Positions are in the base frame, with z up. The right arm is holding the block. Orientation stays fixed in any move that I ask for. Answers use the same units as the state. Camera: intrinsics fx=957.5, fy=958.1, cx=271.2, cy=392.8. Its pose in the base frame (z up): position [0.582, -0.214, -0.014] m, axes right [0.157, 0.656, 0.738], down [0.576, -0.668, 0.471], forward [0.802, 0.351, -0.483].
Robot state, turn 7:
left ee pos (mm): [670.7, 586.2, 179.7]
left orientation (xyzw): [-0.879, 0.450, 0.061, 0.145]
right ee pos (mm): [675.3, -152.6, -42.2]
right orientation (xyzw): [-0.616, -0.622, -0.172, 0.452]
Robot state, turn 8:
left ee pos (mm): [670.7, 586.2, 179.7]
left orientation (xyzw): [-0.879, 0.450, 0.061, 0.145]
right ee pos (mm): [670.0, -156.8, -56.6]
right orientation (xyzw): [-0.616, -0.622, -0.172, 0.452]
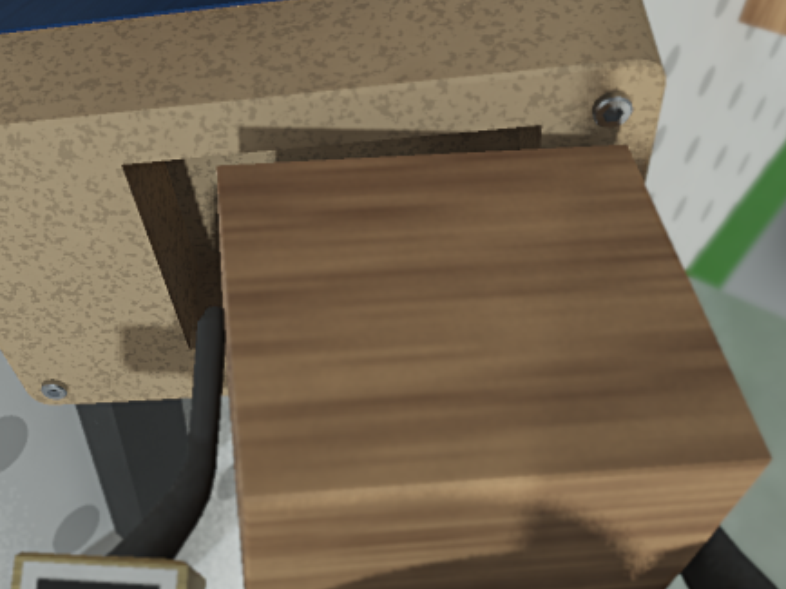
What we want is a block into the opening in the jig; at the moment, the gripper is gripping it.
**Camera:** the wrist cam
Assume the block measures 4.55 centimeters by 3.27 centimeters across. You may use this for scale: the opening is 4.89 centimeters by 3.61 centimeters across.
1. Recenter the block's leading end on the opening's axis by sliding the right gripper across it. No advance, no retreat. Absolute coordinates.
[673.5, -162.1, -63.2]
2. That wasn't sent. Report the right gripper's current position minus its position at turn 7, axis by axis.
[-5.3, -4.2, -14.4]
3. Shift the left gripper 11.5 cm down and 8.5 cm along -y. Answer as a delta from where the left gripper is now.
[0.0, -85.0, -115.0]
